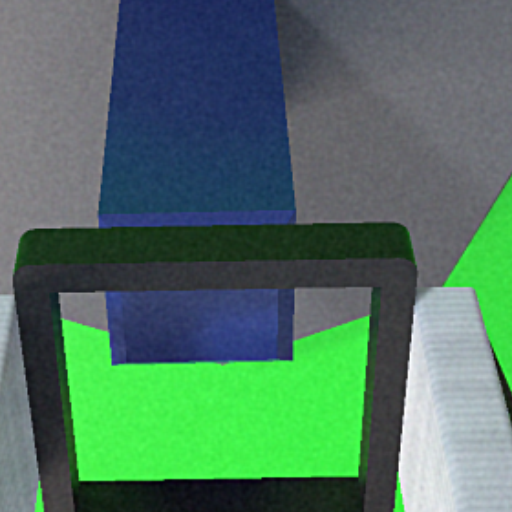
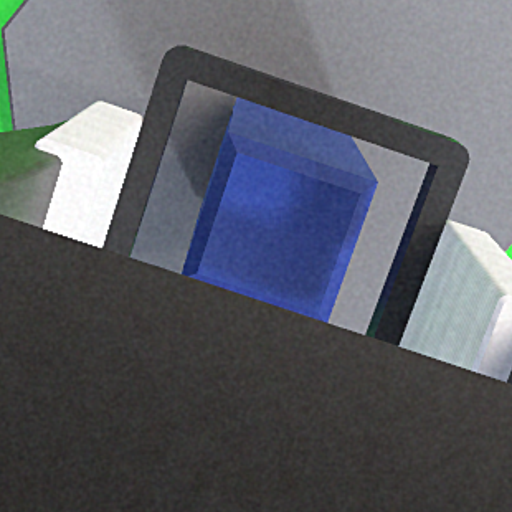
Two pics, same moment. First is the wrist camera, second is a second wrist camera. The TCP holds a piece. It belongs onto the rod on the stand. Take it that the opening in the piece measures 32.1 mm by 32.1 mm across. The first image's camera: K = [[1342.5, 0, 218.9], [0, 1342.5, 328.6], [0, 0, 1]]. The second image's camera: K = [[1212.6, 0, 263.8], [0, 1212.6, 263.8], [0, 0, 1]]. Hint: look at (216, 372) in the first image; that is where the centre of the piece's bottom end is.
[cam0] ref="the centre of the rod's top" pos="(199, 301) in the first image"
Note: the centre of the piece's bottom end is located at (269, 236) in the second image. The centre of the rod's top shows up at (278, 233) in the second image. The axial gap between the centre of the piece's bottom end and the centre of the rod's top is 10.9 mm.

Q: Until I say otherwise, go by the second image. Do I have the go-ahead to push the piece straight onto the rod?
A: Yes. It's lined up and straight, so push it straight on.
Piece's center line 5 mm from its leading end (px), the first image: (217, 404)
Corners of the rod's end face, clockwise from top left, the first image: (116, 239), (278, 235), (277, 359), (126, 363)
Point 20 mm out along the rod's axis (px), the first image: (200, 421)
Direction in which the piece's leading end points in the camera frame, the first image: [-0.01, -0.63, 0.78]
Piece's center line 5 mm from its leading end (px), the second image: (269, 244)
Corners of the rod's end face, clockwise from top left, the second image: (237, 152), (360, 193), (318, 312), (196, 273)
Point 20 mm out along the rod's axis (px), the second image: (280, 266)
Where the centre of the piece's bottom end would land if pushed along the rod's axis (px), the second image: (269, 220)
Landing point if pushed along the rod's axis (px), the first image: (215, 310)
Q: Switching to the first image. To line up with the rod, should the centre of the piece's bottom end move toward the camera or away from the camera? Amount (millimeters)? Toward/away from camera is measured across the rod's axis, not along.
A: Toward, 1 mm
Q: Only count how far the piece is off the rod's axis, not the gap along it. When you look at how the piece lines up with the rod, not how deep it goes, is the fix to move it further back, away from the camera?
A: No
